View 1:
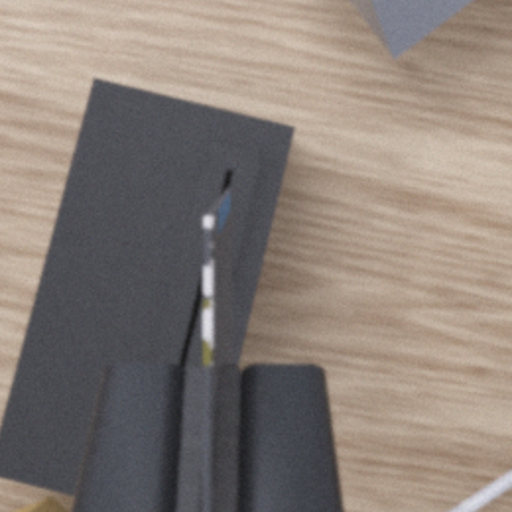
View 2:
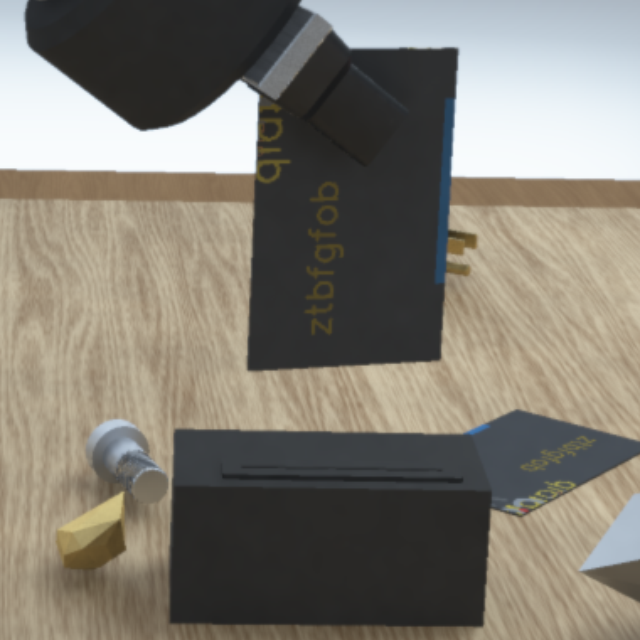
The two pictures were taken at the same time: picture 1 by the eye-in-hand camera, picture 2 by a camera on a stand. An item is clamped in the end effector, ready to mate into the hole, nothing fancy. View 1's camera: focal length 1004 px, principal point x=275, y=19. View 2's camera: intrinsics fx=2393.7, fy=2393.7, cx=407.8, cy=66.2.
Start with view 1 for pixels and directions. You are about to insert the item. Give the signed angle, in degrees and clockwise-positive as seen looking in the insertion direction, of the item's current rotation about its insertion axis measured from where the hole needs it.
-13.7°
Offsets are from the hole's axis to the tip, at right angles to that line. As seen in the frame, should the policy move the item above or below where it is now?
Above
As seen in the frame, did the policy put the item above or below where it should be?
Below
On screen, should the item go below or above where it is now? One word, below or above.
above
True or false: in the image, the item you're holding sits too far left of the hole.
False
